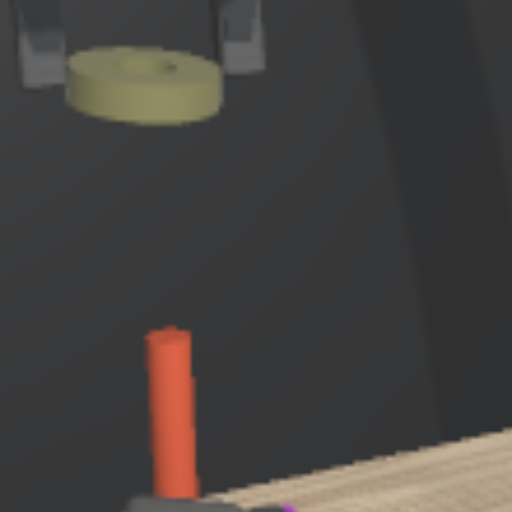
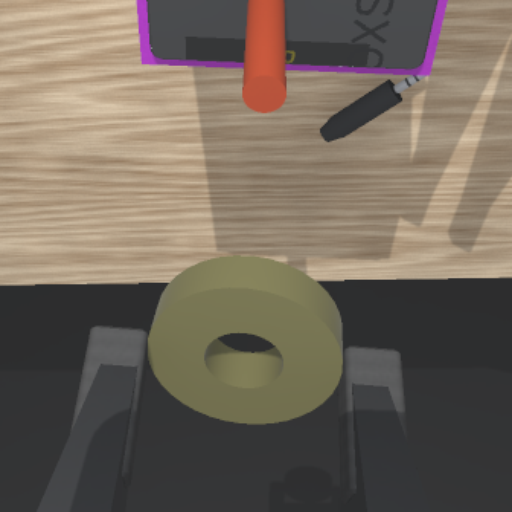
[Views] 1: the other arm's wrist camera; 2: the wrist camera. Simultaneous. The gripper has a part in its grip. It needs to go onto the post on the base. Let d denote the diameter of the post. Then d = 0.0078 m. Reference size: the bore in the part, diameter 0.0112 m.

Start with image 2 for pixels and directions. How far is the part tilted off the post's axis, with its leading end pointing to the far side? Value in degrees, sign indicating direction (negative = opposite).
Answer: 7
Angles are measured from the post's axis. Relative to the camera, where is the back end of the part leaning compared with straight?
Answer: Toward the camera
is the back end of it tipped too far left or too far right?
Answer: left
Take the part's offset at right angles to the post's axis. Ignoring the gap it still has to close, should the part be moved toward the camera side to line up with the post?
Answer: Yes
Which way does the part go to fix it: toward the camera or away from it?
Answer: Toward the camera, 14.6 mm.
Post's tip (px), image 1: x=168, y=336
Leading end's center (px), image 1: x=142, y=103
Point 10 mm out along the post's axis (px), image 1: x=165, y=282
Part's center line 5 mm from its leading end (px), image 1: x=144, y=75
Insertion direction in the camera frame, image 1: [0.02, 0.97, 0.26]
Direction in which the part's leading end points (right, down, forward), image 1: [-0.09, 0.94, 0.34]
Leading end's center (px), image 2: x=248, y=326
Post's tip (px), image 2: x=264, y=94
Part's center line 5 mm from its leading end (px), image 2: x=245, y=351
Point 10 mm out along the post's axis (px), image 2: x=263, y=128
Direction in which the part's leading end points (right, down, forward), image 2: [0.11, -0.58, 0.81]
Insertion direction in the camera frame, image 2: [0.04, -0.67, 0.74]
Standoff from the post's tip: 39.3 mm
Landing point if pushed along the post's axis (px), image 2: x=254, y=159
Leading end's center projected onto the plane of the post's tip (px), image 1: x=153, y=311
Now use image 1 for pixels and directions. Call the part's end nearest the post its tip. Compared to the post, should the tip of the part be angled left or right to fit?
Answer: Right.
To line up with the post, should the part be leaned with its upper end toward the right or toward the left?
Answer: Its upper end should be leaned toward the left.
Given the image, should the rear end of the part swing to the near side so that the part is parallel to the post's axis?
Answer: No
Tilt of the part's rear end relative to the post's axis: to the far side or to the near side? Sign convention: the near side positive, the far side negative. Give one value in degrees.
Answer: 6
